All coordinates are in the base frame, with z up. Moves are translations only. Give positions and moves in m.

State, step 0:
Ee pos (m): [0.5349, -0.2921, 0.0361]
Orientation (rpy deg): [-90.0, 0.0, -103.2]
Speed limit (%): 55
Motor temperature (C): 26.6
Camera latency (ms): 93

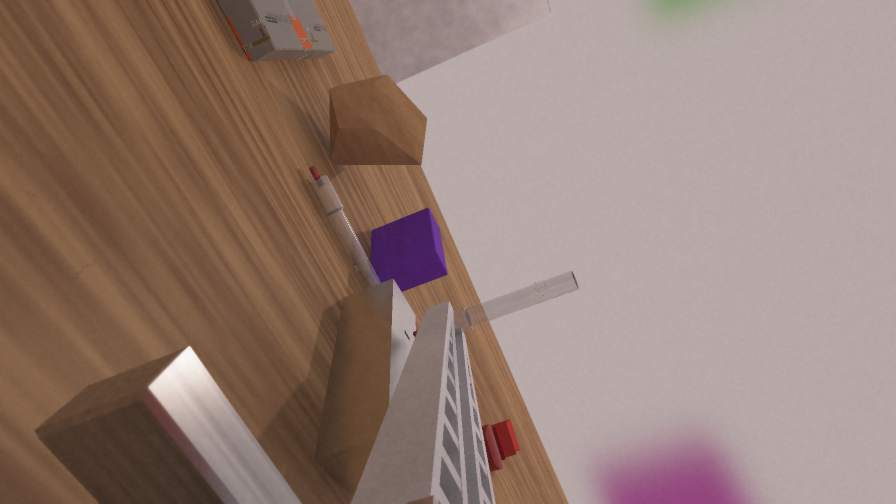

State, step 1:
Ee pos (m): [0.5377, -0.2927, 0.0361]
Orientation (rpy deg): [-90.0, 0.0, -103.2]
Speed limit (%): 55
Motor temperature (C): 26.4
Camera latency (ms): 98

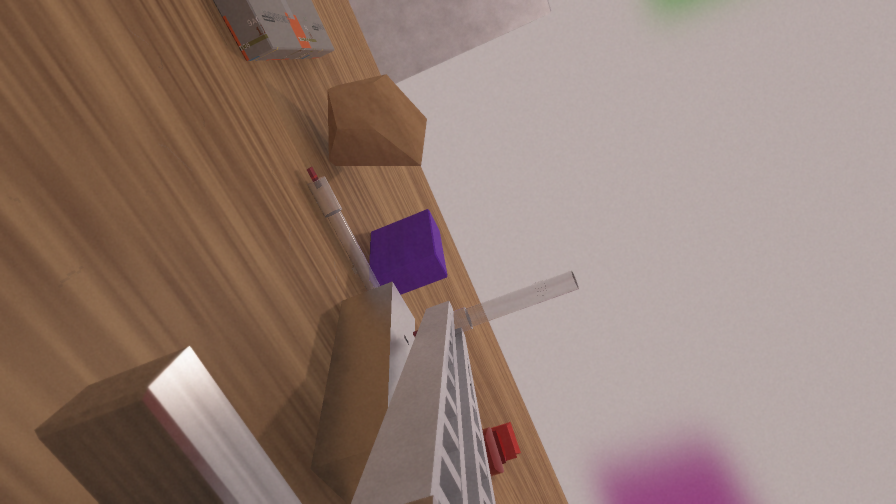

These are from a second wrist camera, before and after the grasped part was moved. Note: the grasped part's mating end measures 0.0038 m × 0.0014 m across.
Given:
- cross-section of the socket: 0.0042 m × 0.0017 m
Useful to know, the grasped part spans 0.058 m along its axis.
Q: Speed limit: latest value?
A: 55%

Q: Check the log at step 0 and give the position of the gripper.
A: [0.5349, -0.2921, 0.0361]

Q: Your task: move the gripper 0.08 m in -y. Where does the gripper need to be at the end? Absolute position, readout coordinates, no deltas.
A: [0.5377, -0.3727, 0.0361]

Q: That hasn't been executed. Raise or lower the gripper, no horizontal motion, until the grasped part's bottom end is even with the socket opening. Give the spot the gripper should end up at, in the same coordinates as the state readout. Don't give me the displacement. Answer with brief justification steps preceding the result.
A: Now at [0.5377, -0.2927, 0.0361]
Move by [0.0000, 0.0000, -0.0032]
x: 0.5377 + 0.0000 = 0.5377
y: -0.2927 + 0.0000 = -0.2927
z: 0.0361 - 0.0032 = 0.0329
So: [0.5377, -0.2927, 0.0329]
